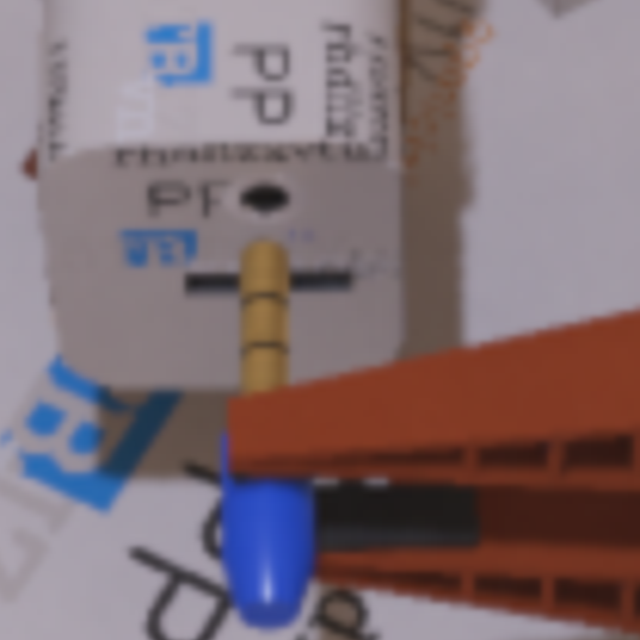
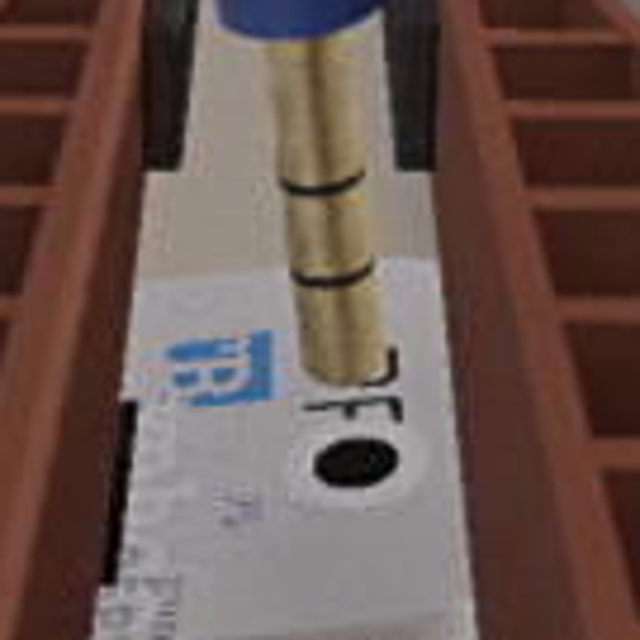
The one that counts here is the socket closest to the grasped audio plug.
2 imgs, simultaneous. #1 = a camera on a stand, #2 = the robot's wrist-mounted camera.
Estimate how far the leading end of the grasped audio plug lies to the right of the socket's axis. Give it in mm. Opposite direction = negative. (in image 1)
-0.1
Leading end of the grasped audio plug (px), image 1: (264, 248)
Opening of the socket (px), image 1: (264, 198)
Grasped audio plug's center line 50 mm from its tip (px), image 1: (268, 584)
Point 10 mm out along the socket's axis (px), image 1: (265, 260)
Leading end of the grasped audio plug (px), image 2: (345, 371)
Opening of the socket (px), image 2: (355, 462)
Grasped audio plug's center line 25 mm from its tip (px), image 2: (308, 69)
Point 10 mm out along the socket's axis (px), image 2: (341, 350)
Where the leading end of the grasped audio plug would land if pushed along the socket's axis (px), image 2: (356, 461)
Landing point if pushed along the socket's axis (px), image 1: (263, 198)
